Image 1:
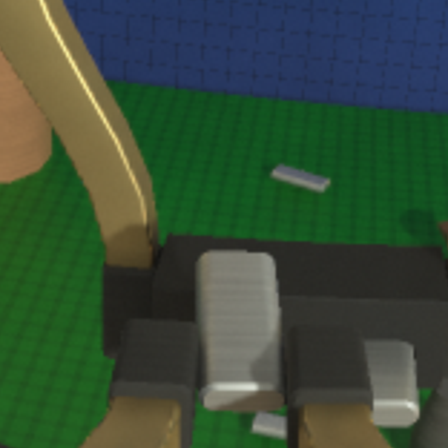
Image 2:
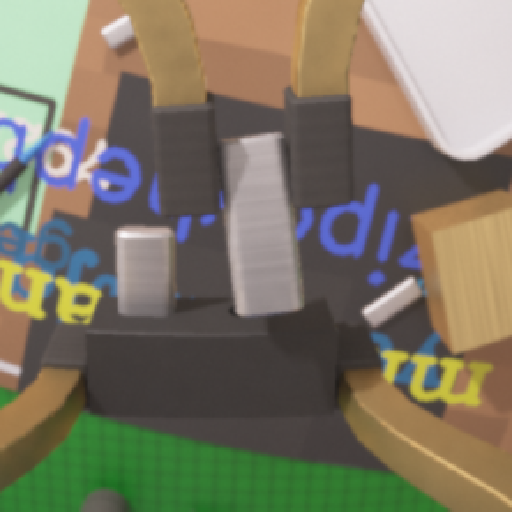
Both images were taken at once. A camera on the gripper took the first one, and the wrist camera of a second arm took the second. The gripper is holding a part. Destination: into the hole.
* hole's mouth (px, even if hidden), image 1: [241, 347]
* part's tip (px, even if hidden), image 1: [235, 262]
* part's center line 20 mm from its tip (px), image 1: [242, 371]
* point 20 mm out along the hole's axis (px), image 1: [228, 435]
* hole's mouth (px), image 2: [257, 310]
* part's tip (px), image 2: [270, 311]
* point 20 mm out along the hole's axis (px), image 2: [259, 196]
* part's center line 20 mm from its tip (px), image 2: [254, 172]
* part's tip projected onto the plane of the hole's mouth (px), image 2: [269, 362]
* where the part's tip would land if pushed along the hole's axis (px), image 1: [241, 232]

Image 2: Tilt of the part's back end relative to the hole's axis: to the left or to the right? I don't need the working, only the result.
left

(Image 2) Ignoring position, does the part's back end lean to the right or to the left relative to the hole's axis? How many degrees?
left, 7.4°

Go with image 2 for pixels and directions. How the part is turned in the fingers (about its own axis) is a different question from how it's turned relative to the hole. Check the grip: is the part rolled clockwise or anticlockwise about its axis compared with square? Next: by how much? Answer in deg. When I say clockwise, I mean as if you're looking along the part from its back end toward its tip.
clockwise, 1.7°

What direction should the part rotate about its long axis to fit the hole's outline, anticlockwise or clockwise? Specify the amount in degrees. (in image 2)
anticlockwise, 1.6°

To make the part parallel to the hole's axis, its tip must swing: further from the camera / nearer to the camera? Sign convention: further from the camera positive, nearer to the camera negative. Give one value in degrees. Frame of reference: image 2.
7.4

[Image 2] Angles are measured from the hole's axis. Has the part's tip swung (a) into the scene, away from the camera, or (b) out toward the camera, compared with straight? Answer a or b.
b

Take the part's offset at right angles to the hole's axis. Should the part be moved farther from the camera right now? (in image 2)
Yes
